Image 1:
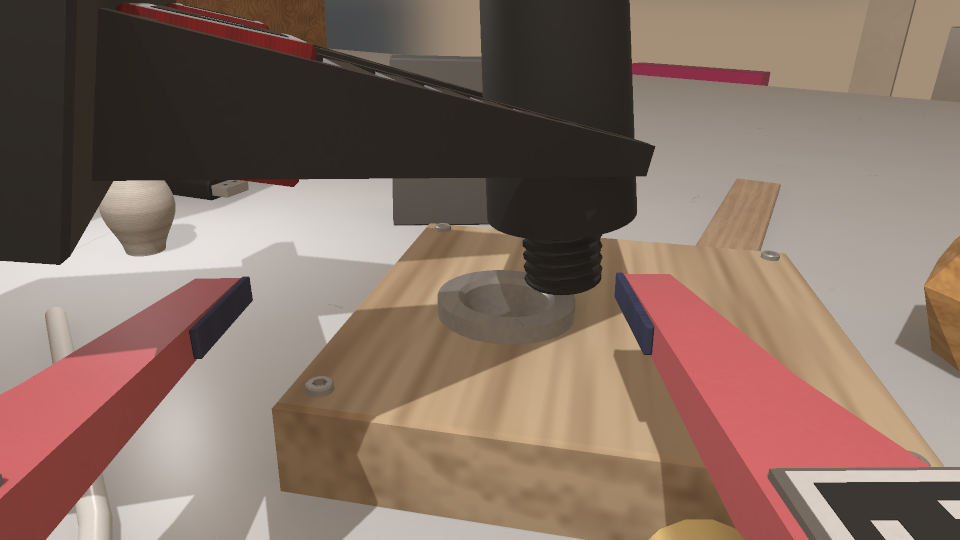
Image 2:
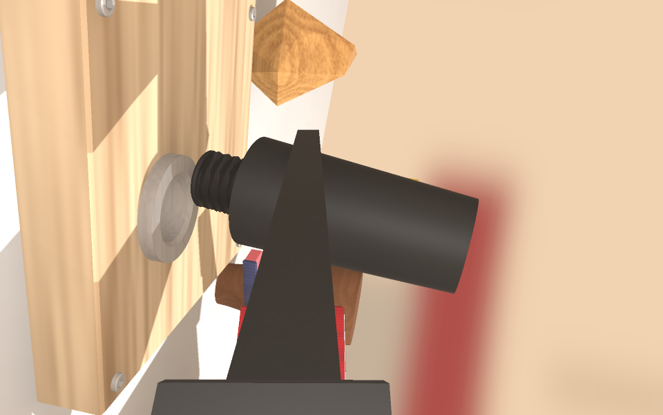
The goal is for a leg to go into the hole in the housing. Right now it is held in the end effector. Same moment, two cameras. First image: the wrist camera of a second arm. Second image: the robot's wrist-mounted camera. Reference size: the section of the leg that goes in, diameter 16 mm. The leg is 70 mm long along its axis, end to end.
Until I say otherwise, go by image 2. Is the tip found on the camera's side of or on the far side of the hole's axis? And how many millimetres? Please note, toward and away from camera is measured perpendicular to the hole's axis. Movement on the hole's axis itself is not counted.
Far side, 8 mm
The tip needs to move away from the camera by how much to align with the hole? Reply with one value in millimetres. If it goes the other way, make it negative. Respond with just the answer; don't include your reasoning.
-8
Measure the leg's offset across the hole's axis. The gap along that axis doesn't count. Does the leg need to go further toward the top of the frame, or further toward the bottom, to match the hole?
Further toward the bottom
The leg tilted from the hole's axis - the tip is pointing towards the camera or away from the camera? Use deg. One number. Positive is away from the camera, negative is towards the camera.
4
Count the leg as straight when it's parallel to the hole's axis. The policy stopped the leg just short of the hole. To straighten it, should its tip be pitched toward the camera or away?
Its tip should be pitched toward the camera.
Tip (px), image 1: (563, 279)
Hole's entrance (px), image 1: (506, 295)
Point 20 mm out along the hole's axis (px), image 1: (511, 199)
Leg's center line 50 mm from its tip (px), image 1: (554, 17)
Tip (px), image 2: (204, 177)
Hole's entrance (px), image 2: (178, 209)
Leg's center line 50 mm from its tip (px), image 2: (385, 225)
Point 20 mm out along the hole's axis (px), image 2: (254, 222)
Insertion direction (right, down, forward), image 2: [-0.98, -0.16, 0.12]
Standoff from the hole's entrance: 2 mm
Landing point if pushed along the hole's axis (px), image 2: (196, 176)
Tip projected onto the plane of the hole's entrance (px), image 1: (562, 290)
